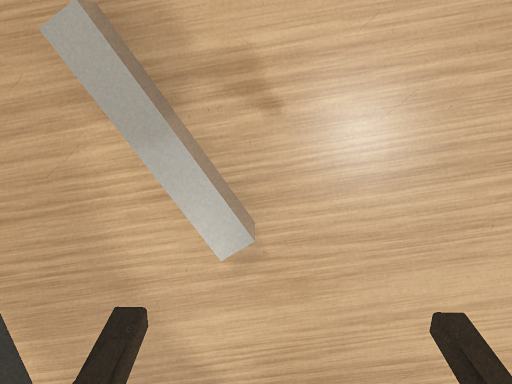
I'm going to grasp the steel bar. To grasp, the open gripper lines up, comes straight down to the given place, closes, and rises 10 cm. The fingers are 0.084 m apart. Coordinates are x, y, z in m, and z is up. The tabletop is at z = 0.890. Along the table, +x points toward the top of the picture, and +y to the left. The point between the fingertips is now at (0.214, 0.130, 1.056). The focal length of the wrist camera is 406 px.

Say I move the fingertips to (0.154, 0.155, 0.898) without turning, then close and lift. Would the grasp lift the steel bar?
No

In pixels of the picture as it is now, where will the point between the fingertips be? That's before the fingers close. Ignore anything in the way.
(236, 246)

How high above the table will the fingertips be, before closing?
0.008 m

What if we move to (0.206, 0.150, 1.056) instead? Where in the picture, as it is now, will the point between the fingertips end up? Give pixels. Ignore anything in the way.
(221, 340)

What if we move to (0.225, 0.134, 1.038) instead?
(273, 256)

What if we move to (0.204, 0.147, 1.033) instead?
(235, 300)

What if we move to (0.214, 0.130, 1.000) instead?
(279, 235)

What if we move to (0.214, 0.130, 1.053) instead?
(288, 313)

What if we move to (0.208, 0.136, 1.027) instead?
(267, 282)

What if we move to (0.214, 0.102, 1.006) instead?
(347, 241)
